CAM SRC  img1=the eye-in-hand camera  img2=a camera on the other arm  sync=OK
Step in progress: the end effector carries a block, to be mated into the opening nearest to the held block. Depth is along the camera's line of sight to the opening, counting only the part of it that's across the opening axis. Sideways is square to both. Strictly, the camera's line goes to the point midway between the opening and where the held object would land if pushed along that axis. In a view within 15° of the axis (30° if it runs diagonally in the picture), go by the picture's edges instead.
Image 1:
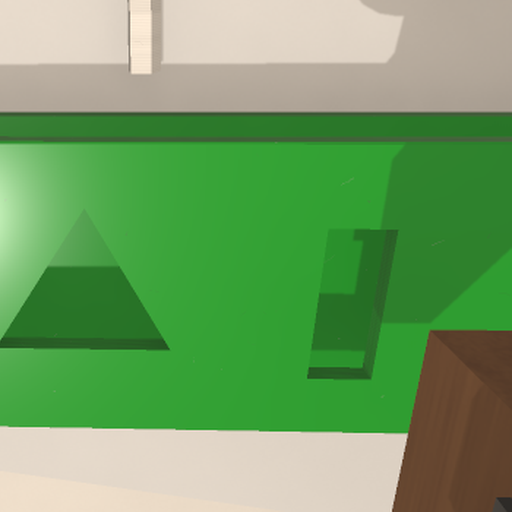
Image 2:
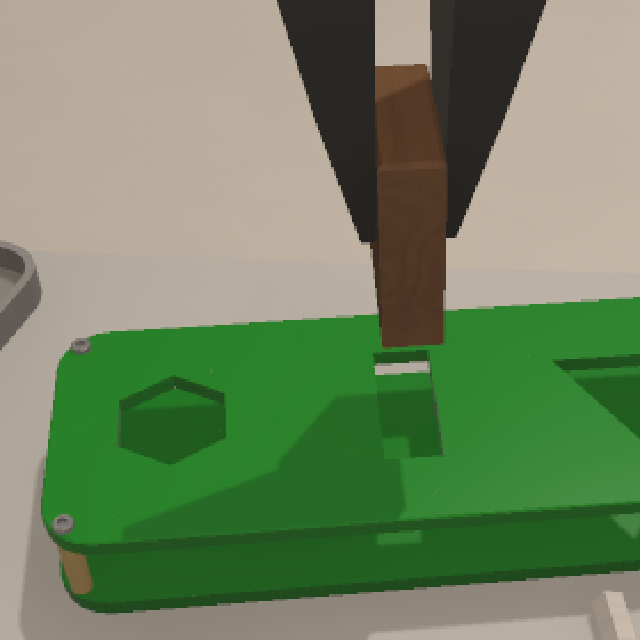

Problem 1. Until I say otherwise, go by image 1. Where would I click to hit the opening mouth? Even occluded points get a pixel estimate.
[350, 307]
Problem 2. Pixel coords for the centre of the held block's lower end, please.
[448, 423]
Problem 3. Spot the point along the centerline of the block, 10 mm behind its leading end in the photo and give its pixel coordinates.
[492, 475]
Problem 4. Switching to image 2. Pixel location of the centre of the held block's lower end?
[405, 295]
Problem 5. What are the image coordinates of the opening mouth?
[407, 402]
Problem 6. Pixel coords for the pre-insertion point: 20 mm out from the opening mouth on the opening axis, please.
[406, 340]
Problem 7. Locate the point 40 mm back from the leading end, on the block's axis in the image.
[403, 140]
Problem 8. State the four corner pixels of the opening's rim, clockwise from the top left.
[372, 353], [428, 349], [444, 455], [384, 459]
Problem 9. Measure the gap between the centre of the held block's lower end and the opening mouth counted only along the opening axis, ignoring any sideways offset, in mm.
33 mm
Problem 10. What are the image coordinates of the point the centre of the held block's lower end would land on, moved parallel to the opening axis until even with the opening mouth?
[406, 402]
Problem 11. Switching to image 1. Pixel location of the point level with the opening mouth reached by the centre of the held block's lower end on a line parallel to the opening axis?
[351, 308]
